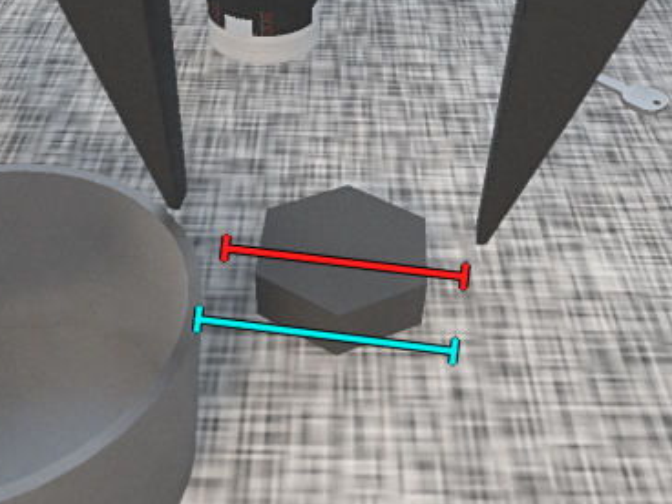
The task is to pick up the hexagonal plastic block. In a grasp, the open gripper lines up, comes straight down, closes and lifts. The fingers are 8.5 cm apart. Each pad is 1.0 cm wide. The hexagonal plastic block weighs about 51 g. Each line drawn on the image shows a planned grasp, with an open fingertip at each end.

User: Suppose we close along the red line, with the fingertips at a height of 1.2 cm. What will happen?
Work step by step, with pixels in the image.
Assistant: Open fingertips: [225, 248] and [464, 276]
Way in: clear.
The fingers overlap it by 0.8 cm from their tips.
Width at the pads: 5.7 cm
Once gripped, the pads press on it about 5° from head-on.
Weight: about 51 g
Center of mass: [342, 265], 0.1 cm horizontally from the middle of where it's gripped
The pads can hold that.
Answer: It's held firmly, and lifts cleanly.
